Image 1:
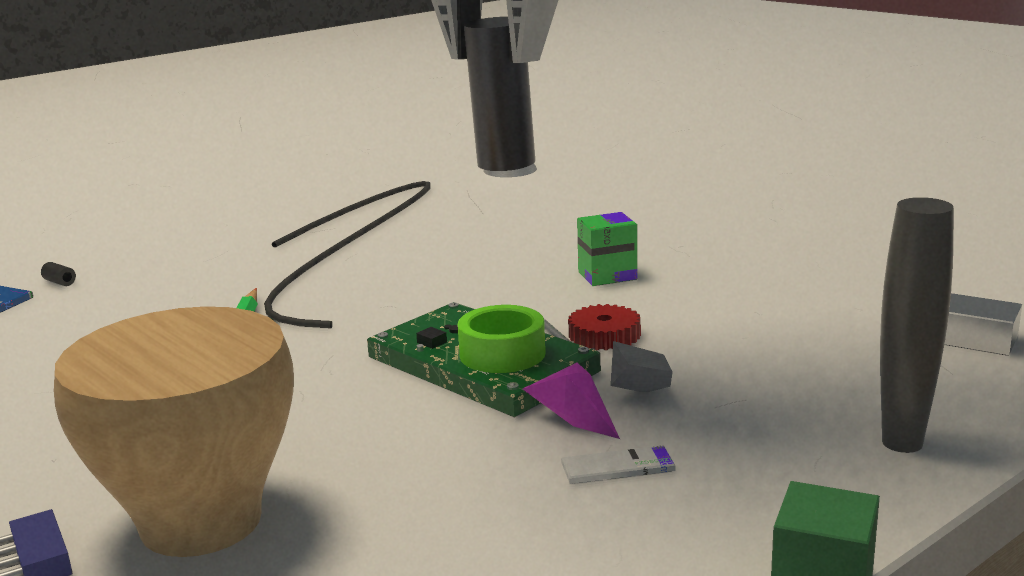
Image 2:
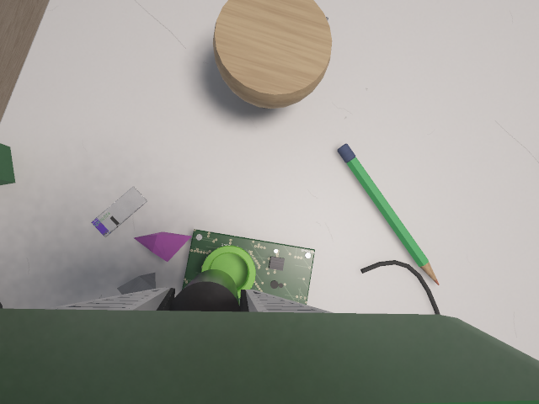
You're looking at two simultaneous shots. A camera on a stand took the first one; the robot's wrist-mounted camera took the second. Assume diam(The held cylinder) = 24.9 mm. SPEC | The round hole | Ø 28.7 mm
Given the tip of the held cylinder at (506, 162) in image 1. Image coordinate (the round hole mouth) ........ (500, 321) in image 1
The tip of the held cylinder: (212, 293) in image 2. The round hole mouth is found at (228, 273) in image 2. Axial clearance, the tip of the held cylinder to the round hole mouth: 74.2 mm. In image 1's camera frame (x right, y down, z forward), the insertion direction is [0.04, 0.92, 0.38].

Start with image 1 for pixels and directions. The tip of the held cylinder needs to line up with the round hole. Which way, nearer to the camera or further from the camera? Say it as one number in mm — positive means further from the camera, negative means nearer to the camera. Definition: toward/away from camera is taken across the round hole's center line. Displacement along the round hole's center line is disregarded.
2.2
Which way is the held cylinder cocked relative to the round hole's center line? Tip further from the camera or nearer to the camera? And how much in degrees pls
0.8° further
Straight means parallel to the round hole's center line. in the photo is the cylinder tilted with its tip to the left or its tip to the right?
right
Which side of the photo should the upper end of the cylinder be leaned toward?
The right.
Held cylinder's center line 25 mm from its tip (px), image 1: (501, 104)
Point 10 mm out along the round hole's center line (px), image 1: (499, 300)
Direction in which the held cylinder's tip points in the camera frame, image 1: [0.08, 0.92, 0.39]
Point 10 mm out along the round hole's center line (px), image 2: (228, 274)
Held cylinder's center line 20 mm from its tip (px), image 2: (210, 300)
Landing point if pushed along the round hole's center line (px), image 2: (220, 275)
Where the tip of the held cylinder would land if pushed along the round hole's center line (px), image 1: (514, 322)
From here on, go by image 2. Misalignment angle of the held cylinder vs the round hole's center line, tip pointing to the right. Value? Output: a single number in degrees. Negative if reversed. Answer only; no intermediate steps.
-1.4
